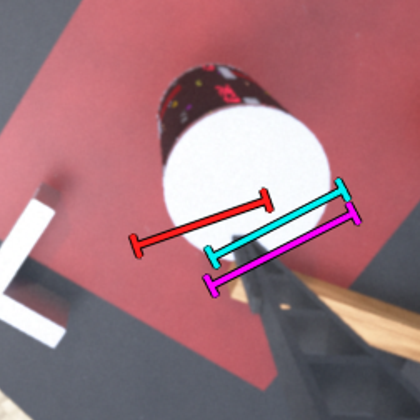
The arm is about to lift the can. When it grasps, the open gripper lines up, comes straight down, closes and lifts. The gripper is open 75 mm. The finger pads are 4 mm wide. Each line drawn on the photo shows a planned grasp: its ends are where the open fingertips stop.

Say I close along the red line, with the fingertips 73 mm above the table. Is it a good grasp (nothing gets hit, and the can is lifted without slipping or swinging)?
No.
